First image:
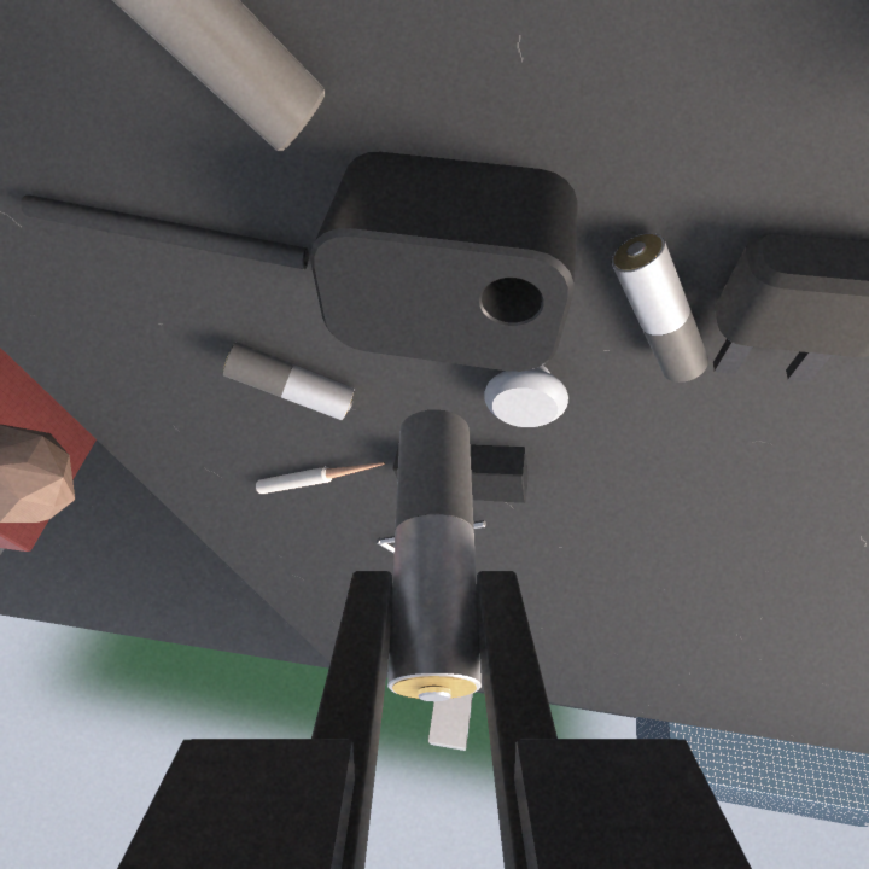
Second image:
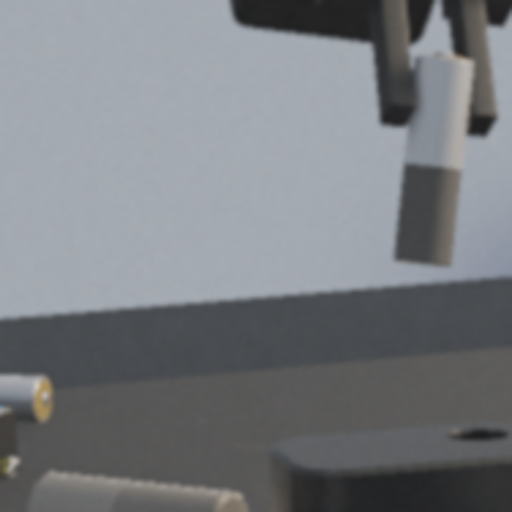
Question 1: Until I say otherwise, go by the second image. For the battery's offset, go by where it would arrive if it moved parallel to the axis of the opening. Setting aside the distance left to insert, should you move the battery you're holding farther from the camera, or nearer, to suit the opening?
Farther
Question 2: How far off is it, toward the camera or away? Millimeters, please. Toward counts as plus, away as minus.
+2 mm
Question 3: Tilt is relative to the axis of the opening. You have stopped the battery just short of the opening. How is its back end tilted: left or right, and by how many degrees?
Right, 8°
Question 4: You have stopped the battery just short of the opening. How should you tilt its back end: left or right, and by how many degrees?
Left, 8°
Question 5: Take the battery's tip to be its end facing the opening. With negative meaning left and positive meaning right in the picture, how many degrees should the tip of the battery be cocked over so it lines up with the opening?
8°
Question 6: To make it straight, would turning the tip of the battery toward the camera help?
No
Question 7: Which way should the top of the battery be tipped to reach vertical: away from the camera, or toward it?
toward
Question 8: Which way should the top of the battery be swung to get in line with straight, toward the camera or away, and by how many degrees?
Toward the camera, 7°
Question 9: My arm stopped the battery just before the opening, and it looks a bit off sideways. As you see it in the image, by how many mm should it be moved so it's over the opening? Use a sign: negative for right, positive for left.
-12 mm
